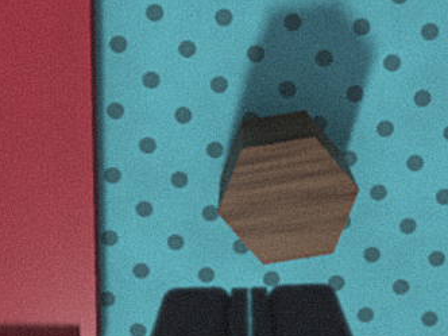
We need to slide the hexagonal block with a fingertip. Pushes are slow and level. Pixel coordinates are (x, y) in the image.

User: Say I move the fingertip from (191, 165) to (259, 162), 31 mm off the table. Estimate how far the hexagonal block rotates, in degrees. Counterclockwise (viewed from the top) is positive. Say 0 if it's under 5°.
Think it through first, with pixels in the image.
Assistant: In the image, it goes mostly right.
The center of mass is at (285, 183). Projected to the push's height, it's at (287, 196).
The push's line passes above the center of mass.
Pushing right, above the center of mass, turns it clockwise.
Answer: -20
